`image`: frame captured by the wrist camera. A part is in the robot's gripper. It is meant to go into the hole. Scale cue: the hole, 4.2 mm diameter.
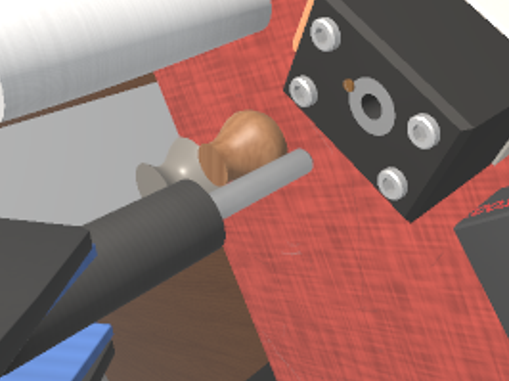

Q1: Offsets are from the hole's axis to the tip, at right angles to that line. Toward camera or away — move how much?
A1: 10.9 mm toward the camera.
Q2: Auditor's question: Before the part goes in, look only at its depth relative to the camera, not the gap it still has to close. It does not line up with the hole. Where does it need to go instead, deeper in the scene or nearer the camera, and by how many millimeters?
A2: Nearer the camera, 10.9 mm
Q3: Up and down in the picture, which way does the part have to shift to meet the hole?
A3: Up
